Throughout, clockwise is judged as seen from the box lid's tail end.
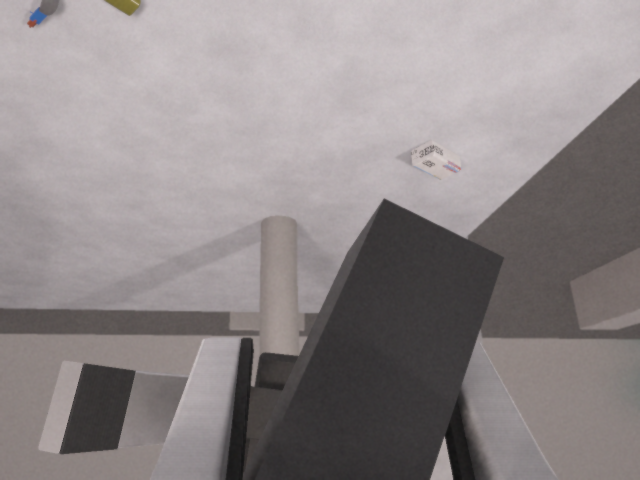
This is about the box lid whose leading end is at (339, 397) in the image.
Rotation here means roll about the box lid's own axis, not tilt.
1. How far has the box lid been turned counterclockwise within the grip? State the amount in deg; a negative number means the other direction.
-24.6
